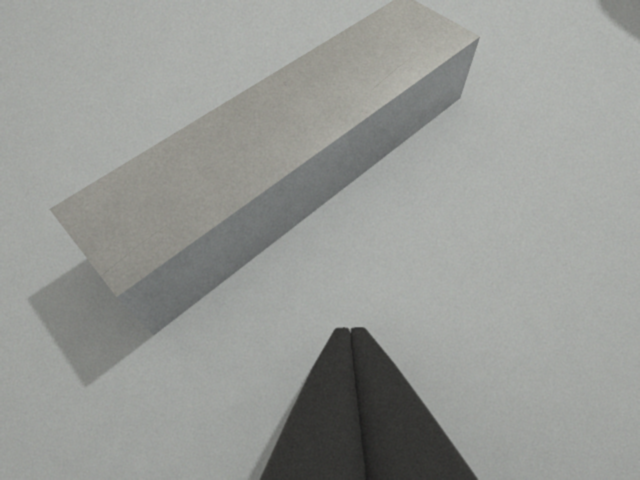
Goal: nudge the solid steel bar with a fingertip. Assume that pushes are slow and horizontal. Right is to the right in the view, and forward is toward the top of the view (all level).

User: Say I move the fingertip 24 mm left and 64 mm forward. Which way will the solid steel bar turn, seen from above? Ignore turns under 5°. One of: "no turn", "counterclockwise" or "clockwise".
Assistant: clockwise

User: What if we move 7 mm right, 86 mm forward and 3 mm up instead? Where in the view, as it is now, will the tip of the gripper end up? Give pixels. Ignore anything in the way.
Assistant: (362, 91)

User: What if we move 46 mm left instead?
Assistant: (164, 341)
